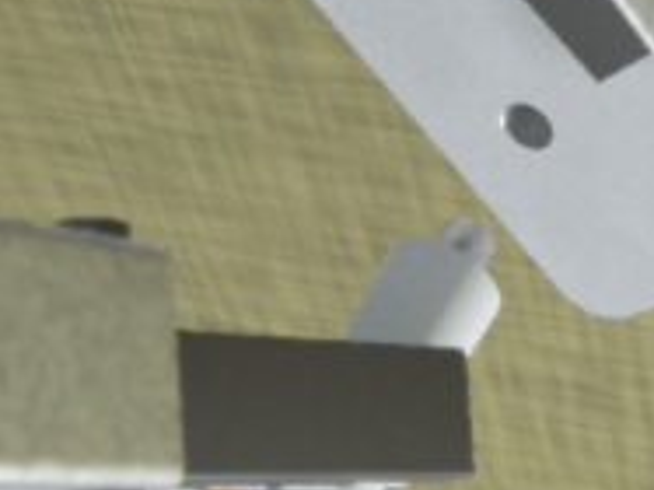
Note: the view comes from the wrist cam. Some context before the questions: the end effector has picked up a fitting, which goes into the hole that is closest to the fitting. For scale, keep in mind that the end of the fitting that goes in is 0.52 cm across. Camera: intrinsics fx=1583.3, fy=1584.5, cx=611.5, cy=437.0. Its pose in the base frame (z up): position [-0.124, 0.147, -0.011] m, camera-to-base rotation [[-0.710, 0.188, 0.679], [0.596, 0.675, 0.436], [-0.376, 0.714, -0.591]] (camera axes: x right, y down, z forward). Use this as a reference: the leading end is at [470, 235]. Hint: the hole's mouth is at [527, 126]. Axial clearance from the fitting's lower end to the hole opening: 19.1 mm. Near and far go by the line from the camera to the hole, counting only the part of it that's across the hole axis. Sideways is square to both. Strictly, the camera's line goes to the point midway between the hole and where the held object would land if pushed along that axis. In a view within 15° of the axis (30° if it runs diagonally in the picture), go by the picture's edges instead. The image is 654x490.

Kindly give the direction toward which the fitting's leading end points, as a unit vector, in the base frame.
[-0.09, -0.08, -0.99]

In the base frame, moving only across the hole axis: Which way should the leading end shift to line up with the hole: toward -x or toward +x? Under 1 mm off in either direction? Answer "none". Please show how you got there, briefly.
Move to the right ≈ -1.4 mm, along [-0.38, 0.93, 0.00]
Move further from the camera ≈ 3.6 mm, along [0.93, 0.38, 0.00]
x: -1.4 × -0.38 + 3.6 × 0.93 = 3.9 mm
Answer: +x

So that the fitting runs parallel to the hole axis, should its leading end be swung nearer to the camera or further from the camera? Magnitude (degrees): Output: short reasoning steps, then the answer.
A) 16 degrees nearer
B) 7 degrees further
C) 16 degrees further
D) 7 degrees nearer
If it were straight, the fitting would be seen about 50° from end-on
It's seen about 57° from end-on
Its tail end leans 57 - 50 = 7° further from the camera, so its leading end points nearer to the camera
Answer: B

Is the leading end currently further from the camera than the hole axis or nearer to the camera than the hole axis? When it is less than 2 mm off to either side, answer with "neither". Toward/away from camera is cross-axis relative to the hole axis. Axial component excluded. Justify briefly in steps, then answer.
Leading end at [470, 235], hole at [527, 126]
Gap along the axis ≈ 19.1 mm
Pushed straight in, it lands at [552, 113]
Its miss has a component of 25.4 px nearer to the camera
Scale that way ≈ 7.01 px/mm
Offset = 25.4 / 7.01 = 3.6 mm
Answer: nearer

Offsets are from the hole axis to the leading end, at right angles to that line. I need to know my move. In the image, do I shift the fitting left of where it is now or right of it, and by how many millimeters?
Left of it, 1.4 mm

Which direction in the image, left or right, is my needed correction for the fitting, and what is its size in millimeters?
Left, 1.4 mm

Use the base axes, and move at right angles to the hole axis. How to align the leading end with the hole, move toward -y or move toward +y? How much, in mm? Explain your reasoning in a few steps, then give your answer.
Move to the right ≈ -1.4 mm, along [-0.38, 0.93, 0.00]
Move further from the camera ≈ 3.6 mm, along [0.93, 0.38, 0.00]
y: -1.4 × 0.93 + 3.6 × 0.38 = 0.1 mm
Answer: 0.1 mm +y

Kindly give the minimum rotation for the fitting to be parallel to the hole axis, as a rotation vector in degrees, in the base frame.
[5, -5, 0]
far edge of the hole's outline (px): [516, 142]
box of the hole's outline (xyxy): [502, 103, 552, 149]
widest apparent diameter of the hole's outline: 56 px
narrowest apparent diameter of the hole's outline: 39 px
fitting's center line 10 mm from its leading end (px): [422, 314]
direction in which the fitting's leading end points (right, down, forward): [0.39, -0.78, 0.49]
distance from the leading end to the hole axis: 3.9 mm
